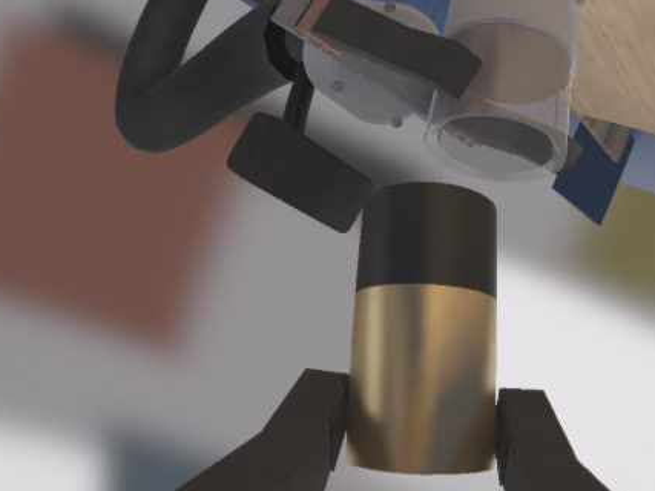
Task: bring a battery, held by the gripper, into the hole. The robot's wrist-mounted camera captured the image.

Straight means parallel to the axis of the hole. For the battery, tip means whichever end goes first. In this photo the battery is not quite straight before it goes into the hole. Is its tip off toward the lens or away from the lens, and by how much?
Away from the lens, 2°
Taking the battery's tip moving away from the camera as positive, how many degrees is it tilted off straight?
2°
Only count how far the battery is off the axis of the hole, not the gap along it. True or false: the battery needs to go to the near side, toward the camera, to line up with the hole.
False
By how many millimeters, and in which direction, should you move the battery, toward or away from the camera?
15 mm away from the camera
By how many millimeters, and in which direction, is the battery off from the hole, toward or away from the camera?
15 mm toward the camera
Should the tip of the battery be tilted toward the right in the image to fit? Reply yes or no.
yes
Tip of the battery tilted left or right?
Left
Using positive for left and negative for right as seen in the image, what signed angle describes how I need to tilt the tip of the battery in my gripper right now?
-7°
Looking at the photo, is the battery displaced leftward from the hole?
Yes
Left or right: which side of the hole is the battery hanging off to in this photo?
left
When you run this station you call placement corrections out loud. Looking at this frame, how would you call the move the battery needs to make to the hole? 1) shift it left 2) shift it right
2
